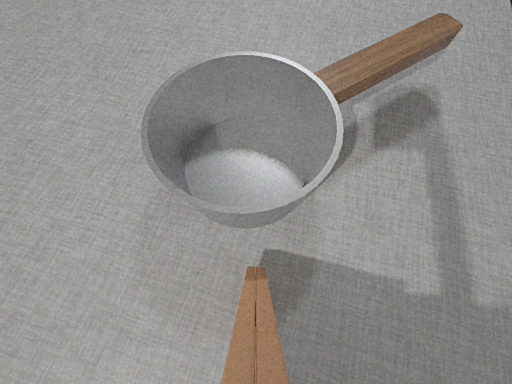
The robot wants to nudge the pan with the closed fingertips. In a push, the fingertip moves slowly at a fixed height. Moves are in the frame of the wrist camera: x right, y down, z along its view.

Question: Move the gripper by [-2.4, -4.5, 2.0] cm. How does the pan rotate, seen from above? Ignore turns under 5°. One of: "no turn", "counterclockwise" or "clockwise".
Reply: clockwise
